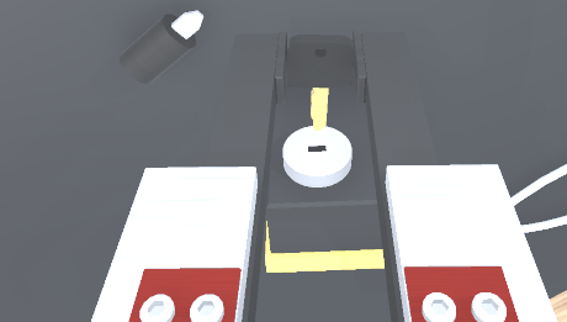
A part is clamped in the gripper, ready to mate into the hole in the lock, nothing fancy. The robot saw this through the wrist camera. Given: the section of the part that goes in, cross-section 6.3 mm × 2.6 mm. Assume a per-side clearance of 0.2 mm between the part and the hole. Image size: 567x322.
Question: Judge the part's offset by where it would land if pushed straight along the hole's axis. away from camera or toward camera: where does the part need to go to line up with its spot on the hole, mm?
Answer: away from camera, 1.6 mm
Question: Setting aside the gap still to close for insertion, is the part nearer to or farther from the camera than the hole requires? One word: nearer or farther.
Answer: nearer
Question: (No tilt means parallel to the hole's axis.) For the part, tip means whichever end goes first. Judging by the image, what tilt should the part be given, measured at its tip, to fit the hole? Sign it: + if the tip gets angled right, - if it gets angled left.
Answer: 2°
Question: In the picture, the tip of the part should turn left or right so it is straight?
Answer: right
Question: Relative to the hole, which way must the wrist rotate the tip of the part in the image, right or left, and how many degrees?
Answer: Right, 2 degrees
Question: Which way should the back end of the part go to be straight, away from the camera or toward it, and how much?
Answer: Away from the camera, 11 degrees.
